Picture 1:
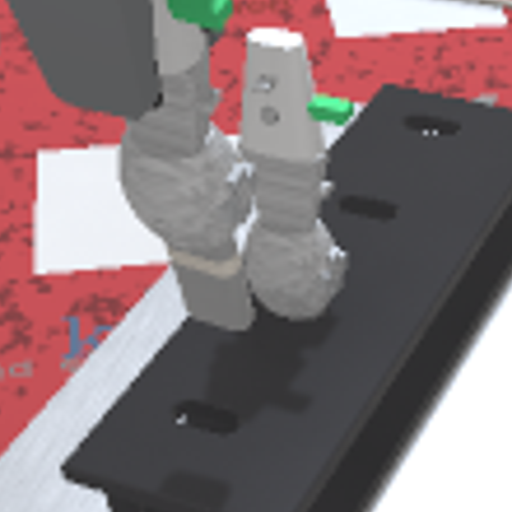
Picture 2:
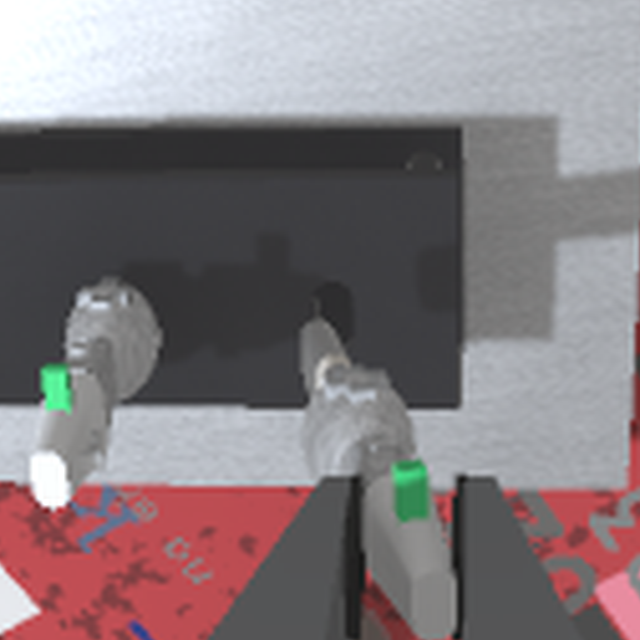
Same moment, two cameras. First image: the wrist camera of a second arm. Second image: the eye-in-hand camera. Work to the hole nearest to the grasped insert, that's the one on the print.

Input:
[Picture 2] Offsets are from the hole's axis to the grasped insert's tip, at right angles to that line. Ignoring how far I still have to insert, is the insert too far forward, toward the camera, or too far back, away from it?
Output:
It's too far forward.

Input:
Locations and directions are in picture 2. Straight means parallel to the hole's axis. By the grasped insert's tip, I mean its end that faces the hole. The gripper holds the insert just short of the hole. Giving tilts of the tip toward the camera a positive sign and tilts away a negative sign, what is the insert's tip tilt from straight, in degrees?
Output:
-8°

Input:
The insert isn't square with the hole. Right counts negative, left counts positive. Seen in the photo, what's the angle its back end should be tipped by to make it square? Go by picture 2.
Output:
15°

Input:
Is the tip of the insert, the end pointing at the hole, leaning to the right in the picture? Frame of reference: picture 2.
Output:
No
